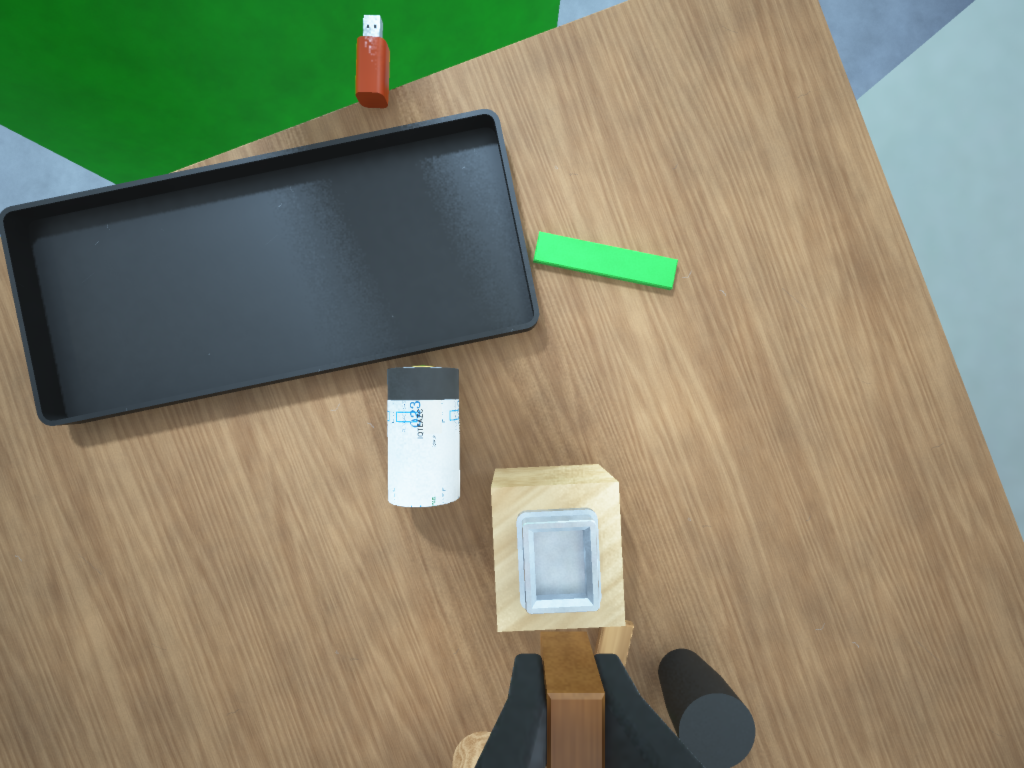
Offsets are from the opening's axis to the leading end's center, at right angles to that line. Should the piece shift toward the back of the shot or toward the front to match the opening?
Toward the front

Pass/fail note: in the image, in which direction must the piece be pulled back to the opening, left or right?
Right

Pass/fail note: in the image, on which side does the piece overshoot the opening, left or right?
Left

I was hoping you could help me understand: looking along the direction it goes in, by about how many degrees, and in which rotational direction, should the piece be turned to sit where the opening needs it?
3° counterclockwise

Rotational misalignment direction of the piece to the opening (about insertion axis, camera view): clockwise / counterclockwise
clockwise

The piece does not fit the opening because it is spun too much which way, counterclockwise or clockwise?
clockwise
